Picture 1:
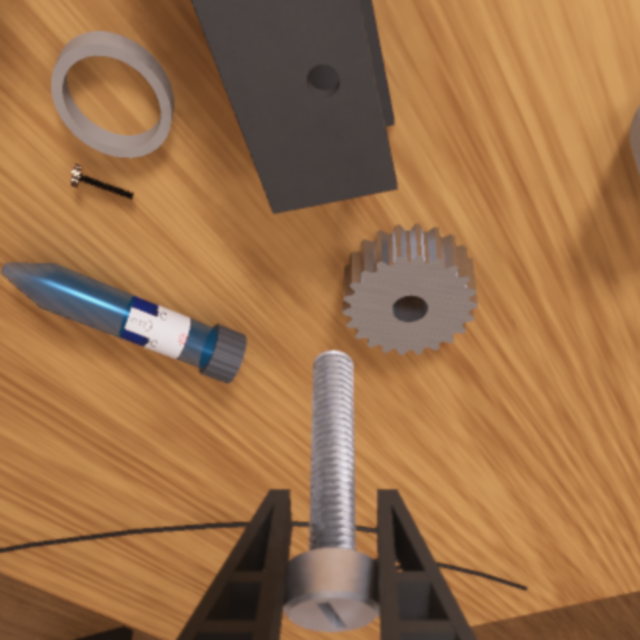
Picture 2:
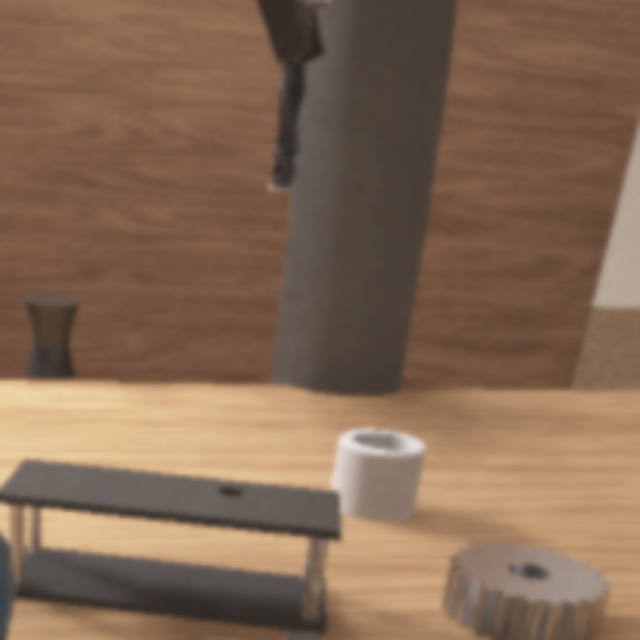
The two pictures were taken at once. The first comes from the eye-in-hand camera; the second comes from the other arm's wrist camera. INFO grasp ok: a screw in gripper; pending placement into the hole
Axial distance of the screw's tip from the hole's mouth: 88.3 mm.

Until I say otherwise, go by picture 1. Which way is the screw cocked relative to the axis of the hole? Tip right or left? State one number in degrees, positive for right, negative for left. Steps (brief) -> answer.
Tip at [333, 363]
50 mm back along its center line: [332, 601]
If it were straight, that would be at [328, 603]
The difference has a component of 4.0 px right
At about 6.3 px/mm, that's 4.0 / 6.3 = 0.6 mm
Its rear end leans asin(0.6 / 50) = 1° that way, so its tip points left
So: -1

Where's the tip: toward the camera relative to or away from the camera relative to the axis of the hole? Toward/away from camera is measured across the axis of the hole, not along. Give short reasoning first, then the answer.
Picture 1: tip at [333, 363], hole at [323, 81]
Picture 2: tip at [281, 189], hole at [231, 491]
Let g be the gap along the axis, d the offset away from picture 1's camera, and s the offset to the right in picture 1
s ≈ 4.0 mm
In picture 1 it looks 47.0 mm out along the axis: 0.49 g + 0.87 d - 0.02 s = 47.0
In picture 2 it looks 84.4 mm out along the axis: 0.95 g - 0.1 d + 0.31 s = 84.4
Solving: g = 88.0 mm, d = 4.5 mm
So: away

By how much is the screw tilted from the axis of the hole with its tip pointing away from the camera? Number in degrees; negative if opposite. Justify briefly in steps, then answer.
Tip at [333, 363]
50 mm back along its center line: [332, 601]
If it were straight, that would be at [328, 603]
The difference has a component of 2.0 px toward the camera
At about 2.49 px/mm, that's 2.0 / 2.49 = 0.8 mm
Its rear end leans asin(0.8 / 50) = 1° that way, so its tip points away from the camera
So: 1

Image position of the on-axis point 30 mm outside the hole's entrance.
[320, 156]

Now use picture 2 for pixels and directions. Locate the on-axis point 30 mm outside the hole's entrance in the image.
[241, 397]

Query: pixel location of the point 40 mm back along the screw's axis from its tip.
[299, 23]

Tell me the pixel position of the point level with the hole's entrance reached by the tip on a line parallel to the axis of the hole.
[247, 490]

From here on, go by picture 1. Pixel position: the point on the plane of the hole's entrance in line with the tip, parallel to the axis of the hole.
[338, 98]

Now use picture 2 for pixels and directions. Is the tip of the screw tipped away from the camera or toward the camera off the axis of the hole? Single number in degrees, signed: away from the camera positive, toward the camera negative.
-1
